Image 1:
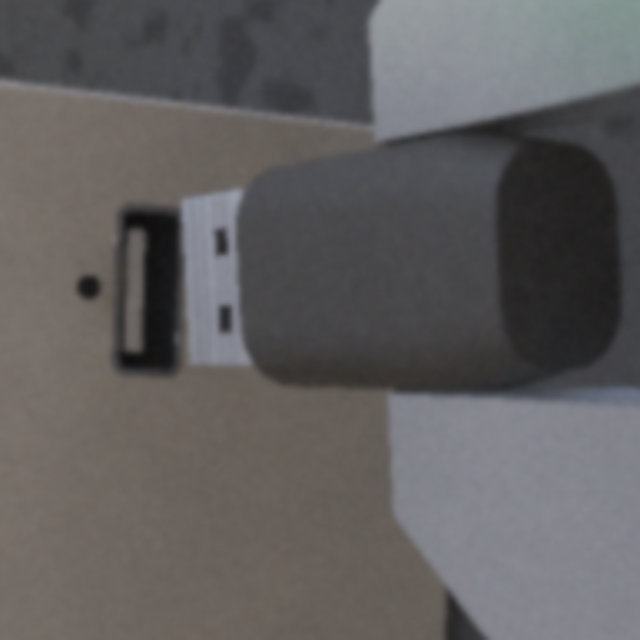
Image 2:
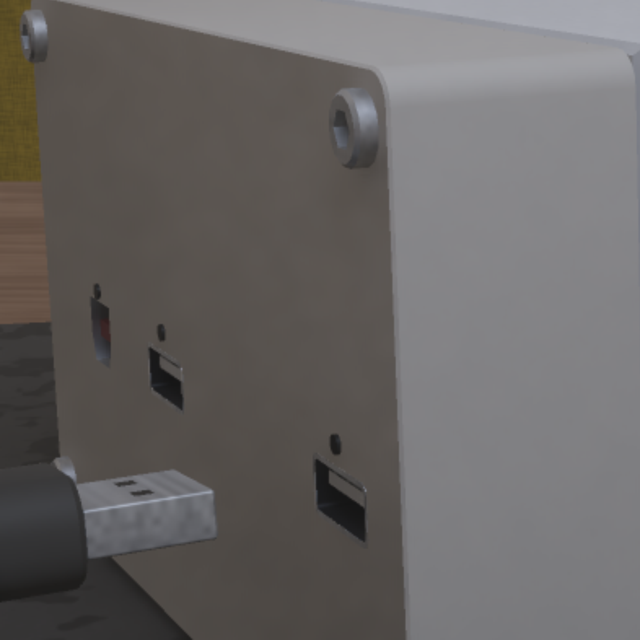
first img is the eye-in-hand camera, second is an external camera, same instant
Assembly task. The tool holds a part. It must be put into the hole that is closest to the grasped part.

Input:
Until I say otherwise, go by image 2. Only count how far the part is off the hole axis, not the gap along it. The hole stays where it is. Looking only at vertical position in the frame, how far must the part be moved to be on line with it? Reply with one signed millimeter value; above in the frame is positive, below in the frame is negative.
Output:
-1.8 mm
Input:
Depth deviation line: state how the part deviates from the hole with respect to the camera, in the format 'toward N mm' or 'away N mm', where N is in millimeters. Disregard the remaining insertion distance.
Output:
toward 0.7 mm
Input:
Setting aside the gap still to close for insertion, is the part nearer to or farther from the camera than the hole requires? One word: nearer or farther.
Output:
nearer
